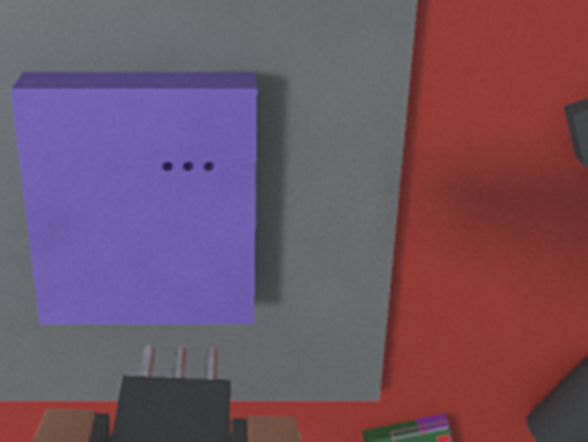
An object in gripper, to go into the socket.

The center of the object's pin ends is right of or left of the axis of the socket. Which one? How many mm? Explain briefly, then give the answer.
Tip at (180, 351), socket at (188, 167)
Gap along the axis ≈ 63.1 mm
Pushed straight in, it lands at (198, 159)
Its miss has a component of 8.7 px right
Scale that way ≈ 4.09 px/mm
Offset = 8.7 / 4.09 = 2.1 mm
=> Right, 2.1 mm

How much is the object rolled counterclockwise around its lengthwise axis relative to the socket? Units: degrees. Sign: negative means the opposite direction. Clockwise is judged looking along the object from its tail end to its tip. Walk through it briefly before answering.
Across its tip, its midline runs from (144, 349) to (217, 352)
Matched to the socket, that would run from (144, 351) to (217, 351)
So it's rolled about 3° clockwise
=> -3

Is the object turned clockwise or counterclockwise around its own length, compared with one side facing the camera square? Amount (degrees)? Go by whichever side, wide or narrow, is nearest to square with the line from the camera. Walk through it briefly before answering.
Across its tip, its midline runs from (144, 349) to (217, 352)
Square to the camera, that would run from (144, 347) to (217, 354)
So it's rolled about 3° counterclockwise
=> Counterclockwise, 3°

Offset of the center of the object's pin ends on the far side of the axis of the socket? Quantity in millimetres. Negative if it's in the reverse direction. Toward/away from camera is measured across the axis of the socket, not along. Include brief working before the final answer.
Tip at (180, 351), socket at (188, 167)
Gap along the axis ≈ 63.1 mm
Pushed straight in, it lands at (198, 159)
Its miss has a component of 8.9 px toward the camera
Scale that way ≈ 3.59 px/mm
Offset = 8.9 / 3.59 = 2.5 mm
=> -2.5

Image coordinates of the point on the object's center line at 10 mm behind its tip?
(176, 398)

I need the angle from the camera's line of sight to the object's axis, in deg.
41°

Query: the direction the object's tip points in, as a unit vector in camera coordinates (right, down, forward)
[0.01, -0.32, 0.95]

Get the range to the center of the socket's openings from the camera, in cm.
18.1 cm

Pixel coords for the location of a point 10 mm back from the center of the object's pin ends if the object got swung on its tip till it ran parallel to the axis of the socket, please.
(176, 400)

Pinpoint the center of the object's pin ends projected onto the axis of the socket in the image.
(166, 361)
